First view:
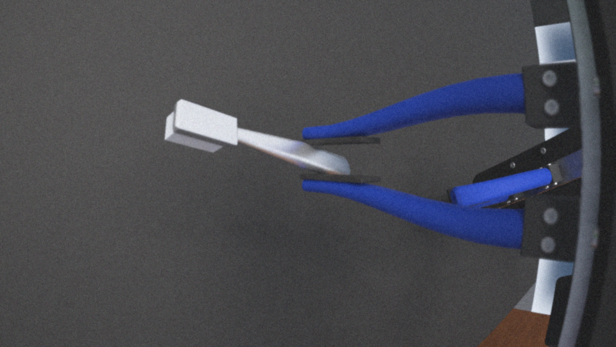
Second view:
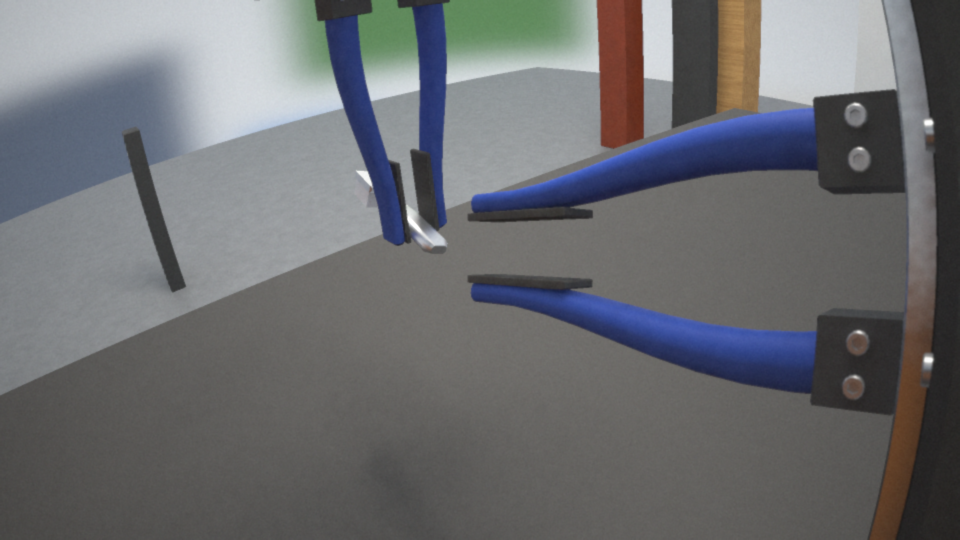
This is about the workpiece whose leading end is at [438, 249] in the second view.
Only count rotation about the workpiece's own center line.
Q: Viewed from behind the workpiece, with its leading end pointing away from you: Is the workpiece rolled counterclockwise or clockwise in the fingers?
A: Counterclockwise
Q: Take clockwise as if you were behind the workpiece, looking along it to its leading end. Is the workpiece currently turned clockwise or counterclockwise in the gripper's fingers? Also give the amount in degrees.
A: Counterclockwise, 18°
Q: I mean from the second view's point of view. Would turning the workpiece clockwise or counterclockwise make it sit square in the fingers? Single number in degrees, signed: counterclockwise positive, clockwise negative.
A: 18
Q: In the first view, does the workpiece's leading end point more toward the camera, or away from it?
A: Away
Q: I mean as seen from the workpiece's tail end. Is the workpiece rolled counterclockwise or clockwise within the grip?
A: Counterclockwise
